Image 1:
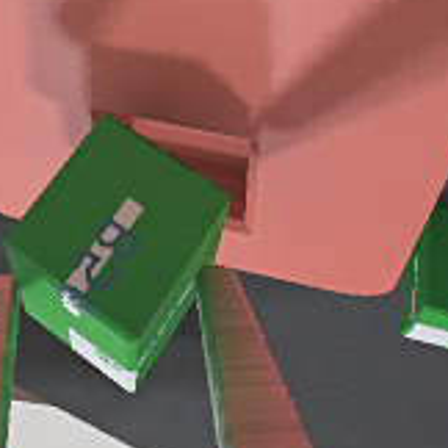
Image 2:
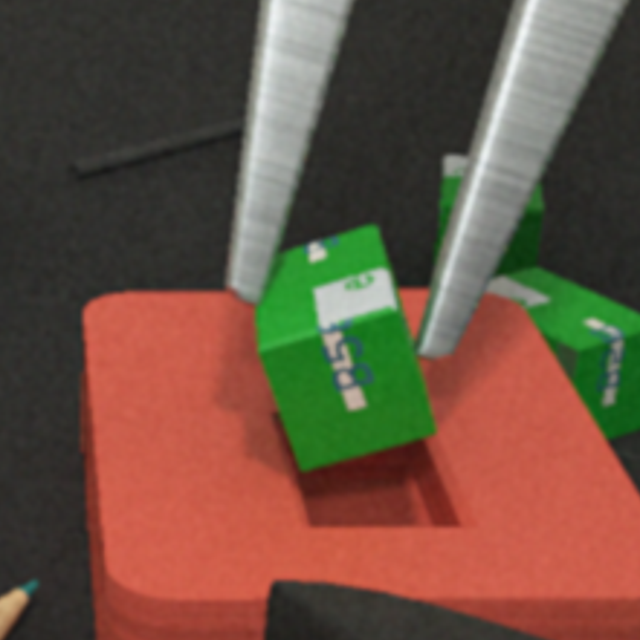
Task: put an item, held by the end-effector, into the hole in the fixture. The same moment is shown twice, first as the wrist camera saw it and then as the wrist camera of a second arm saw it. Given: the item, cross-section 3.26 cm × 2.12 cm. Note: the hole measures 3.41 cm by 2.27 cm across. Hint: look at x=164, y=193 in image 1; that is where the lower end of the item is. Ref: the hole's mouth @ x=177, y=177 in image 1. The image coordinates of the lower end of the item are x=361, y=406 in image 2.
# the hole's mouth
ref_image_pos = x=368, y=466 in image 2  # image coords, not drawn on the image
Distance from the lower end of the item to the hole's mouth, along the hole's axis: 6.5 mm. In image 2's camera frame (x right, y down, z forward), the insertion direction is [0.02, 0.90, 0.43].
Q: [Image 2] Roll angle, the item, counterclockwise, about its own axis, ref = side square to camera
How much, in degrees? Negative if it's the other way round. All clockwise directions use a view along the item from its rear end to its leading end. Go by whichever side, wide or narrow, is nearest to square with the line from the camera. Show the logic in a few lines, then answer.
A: Across its leading end, its midline runs from x=301, y=423 to x=421, y=389
Square to the camera, that would run from x=302, y=425 to x=421, y=387
So it's rolled about 4° clockwise
Final answer: -4
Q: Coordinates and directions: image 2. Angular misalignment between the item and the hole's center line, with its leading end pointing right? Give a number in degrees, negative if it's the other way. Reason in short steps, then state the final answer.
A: Leading end at x=361, y=406
20 mm back along its center line: x=324, y=300
If it were straight, that would be at x=370, y=292
The difference has a component of 45.7 px left
At about 6.55 px/mm, that's 45.7 / 6.55 = 7.0 mm
Its rear end leans asin(7.0 / 20) = 20° that way, so its leading end points right
Final answer: 20
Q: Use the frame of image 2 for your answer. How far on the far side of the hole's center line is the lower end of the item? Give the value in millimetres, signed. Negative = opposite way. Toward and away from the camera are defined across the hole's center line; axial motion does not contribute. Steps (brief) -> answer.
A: Image 2: leading end at x=361, y=406, hole at x=368, y=466
Image 1: leading end at x=164, y=193, hole at x=177, y=177
Let g be the gap along the axis, d the offset away from image 2's camera, and s the offset to the right in image 2
s ≈ -1.9 mm
In image 2 it looks 9.5 mm out along the axis: 0.88 g + 0.48 d = 9.5
In image 1 it looks 2.8 mm out along the axis: 0.92 g - 0.38 d + 0.03 s = 2.8
Solving: g = 6.4 mm, d = 8.0 mm
Final answer: 8.0
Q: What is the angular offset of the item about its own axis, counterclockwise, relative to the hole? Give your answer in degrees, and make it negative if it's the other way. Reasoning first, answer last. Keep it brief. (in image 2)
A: Across its leading end, its midline runs from x=301, y=423 to x=421, y=389
Matched to the hole, that would run from x=302, y=426 to x=420, y=386
So it's rolled about 5° clockwise
Final answer: -5
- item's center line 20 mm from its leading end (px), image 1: x=85, y=306
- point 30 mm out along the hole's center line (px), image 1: x=130, y=369
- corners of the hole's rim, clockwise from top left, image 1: x=100, y=115, x=248, y=145, x=243, y=230, x=119, y=203
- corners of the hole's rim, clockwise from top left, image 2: x=281, y=417, x=419, y=416, x=464, y=521, x=311, y=522
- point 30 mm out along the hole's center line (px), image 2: x=383, y=293
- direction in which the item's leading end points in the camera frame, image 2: [0.37, 0.85, 0.38]
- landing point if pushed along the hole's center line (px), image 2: x=358, y=441
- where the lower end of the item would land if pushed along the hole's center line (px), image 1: x=174, y=155
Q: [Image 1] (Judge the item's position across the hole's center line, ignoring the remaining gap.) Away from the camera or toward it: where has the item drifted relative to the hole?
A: Toward it
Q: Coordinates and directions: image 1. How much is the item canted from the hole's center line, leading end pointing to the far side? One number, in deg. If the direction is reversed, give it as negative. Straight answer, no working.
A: -2
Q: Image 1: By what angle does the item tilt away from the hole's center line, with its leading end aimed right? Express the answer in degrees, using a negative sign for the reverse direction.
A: 21
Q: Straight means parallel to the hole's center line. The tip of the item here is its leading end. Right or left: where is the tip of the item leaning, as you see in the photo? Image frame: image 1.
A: right
